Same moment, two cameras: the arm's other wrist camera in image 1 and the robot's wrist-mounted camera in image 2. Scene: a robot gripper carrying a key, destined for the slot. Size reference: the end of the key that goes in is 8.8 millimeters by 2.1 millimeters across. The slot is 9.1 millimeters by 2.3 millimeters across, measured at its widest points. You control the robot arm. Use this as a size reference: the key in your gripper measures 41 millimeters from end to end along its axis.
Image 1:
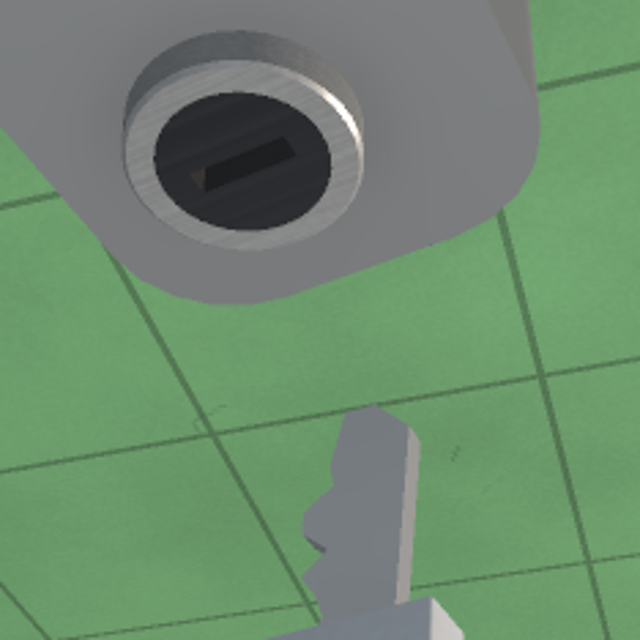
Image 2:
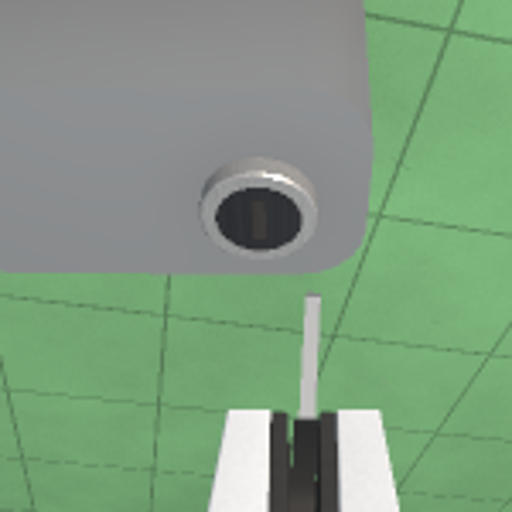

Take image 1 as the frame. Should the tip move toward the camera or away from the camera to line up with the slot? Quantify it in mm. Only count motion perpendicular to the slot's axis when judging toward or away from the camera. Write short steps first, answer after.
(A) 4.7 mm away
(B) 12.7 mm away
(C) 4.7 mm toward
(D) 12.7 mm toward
Image 1: tip at (366, 416), slot at (242, 164)
Image 2: tip at (313, 298), slot at (259, 220)
Let g be the gap along the axis, d the offset away from image 1's camera, and s the offset to the right in image 1
s ≈ 10.4 mm
In image 1 it looks 18.2 mm out along the axis: 0.67 g + 0.74 d - 0.04 s = 18.2
In image 2 it looks 8.6 mm across the axis (right is positive): 0.91 d + 0.42 s = 8.6
Solving: g = 22.6 mm, d = 4.7 mm
So: C
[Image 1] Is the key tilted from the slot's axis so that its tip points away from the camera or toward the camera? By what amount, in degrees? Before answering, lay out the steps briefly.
If it were straight, the key would be seen about 51° from end-on
It's seen about 50° from end-on
Its back end leans 51 - 50 = 1° toward the camera, so its tip points away from the camera
So: away, 1°
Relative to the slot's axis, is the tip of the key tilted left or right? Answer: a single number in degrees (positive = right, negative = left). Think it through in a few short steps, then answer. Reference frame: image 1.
Tip at (366, 416)
10 mm back along its center line: (356, 519)
If it were straight, that would be at (366, 520)
The difference has a component of 10.7 px left
At about 13.27 px/mm, that's 10.7 / 13.27 = 0.8 mm
Its back end leans asin(0.8 / 10) = 5° that way, so its tip points right
So: 5
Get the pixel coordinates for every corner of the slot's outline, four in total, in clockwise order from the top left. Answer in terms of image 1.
(189, 174), (284, 135), (297, 155), (203, 192)
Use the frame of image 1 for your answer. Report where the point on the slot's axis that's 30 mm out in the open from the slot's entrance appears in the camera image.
(228, 451)
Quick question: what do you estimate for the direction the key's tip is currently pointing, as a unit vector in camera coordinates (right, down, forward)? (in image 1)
[0.08, -0.85, 0.52]
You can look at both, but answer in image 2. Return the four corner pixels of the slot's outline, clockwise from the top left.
(250, 200), (264, 200), (266, 239), (253, 239)
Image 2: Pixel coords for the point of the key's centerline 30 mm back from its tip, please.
(304, 484)
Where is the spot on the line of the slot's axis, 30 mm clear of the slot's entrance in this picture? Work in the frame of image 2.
(253, 364)
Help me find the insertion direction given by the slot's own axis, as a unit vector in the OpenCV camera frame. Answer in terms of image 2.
[0.00, -0.86, 0.51]
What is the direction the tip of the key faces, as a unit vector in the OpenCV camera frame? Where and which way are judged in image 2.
[0.05, -0.89, 0.45]
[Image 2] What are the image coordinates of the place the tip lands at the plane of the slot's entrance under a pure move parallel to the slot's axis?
(312, 190)
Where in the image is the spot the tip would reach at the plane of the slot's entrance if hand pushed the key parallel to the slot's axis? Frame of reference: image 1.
(364, 210)
